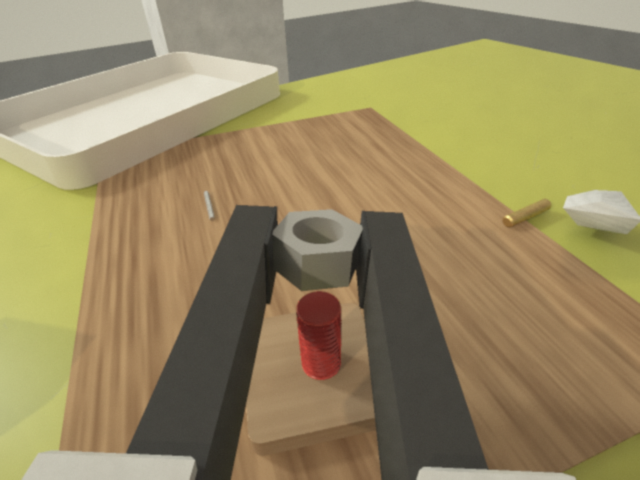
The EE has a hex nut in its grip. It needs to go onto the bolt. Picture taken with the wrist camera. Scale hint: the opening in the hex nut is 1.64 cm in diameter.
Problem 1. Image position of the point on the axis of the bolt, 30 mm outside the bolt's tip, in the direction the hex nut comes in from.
[315, 237]
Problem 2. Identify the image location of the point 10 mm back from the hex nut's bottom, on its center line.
[318, 239]
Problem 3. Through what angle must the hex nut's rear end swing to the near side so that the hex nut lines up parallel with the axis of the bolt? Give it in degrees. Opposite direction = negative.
6.3
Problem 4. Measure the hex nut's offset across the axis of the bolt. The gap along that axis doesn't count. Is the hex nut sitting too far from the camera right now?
Yes
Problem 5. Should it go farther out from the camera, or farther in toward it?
Farther in toward the camera, 6 mm.
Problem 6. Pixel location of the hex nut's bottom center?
[316, 265]
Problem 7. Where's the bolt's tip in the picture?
[318, 306]
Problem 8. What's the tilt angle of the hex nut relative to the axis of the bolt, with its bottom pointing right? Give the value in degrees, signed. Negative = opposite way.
-4.4
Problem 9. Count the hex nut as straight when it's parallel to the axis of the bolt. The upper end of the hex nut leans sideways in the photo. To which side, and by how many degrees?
Right, 4.4°
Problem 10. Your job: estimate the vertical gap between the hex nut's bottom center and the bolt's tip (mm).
14 mm
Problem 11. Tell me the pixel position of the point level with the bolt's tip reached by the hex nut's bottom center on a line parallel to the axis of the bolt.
[318, 294]
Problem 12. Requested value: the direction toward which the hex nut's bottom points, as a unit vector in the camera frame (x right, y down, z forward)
[-0.04, 0.84, 0.53]
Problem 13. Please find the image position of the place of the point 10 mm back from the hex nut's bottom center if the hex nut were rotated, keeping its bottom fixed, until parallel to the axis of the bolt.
[315, 241]
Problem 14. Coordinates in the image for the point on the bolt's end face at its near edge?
[319, 323]
